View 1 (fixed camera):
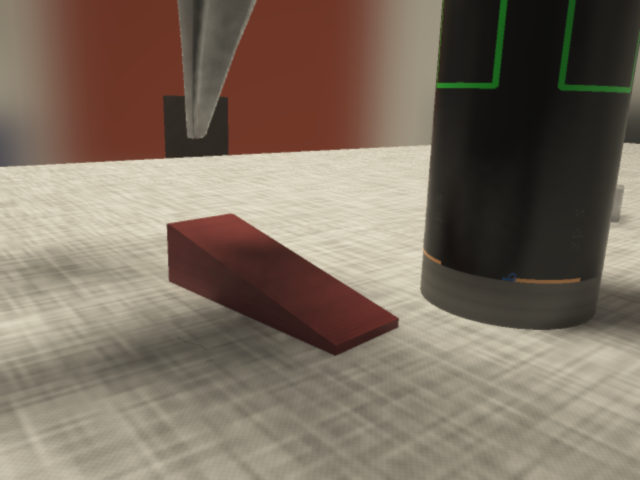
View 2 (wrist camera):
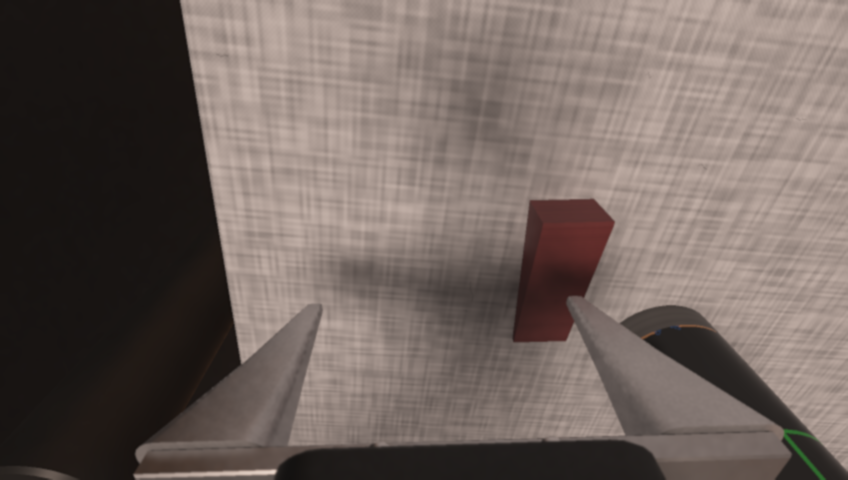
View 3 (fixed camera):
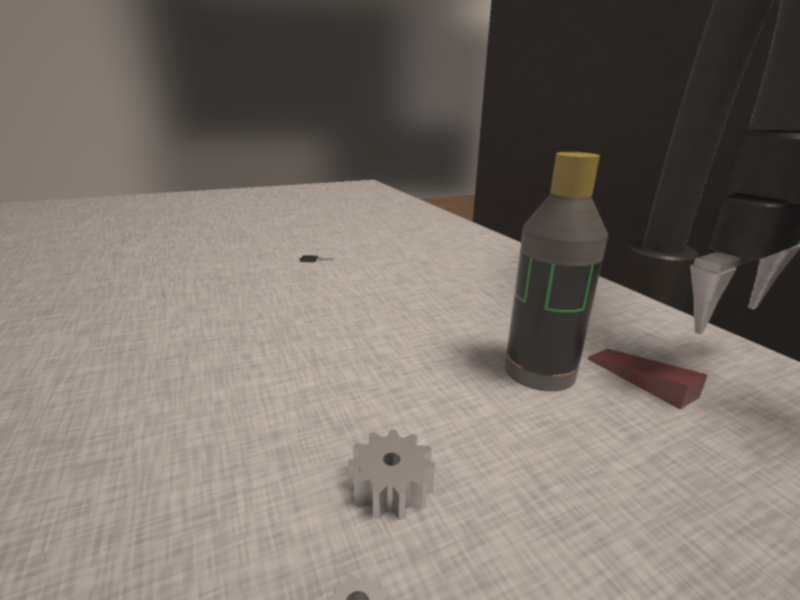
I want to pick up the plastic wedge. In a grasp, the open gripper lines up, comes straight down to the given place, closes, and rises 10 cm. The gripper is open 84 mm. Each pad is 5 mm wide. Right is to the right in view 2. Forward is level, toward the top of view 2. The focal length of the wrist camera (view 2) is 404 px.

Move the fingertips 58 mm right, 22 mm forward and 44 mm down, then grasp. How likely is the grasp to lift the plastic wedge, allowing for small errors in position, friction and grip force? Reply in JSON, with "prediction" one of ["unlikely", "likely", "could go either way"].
{"prediction": "unlikely"}
